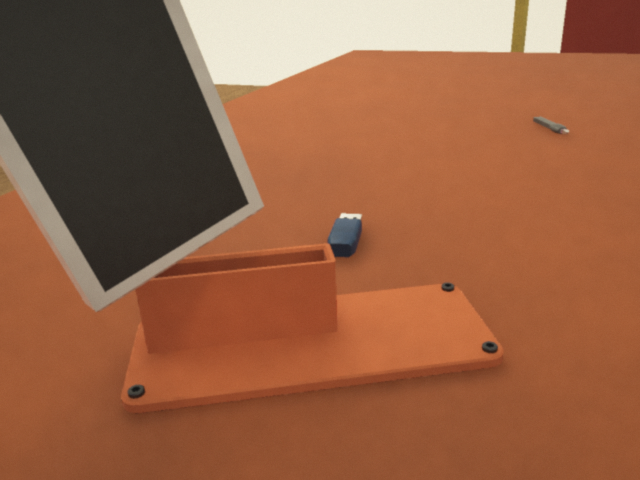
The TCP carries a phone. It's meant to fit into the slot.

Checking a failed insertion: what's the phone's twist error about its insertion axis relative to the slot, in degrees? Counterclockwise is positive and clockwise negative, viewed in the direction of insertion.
32°
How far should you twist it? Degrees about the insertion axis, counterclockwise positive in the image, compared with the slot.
-32
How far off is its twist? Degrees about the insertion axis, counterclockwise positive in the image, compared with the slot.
+32
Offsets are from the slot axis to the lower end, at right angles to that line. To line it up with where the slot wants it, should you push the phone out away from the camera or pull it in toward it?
Push out
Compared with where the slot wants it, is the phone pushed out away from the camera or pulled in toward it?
Pulled in
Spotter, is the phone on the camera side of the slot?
Yes
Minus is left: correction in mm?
19 mm
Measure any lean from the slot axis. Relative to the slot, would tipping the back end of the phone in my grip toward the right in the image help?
Yes
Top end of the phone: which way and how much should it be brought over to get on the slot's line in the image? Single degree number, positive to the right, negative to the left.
16°
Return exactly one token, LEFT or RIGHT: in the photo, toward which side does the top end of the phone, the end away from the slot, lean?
LEFT
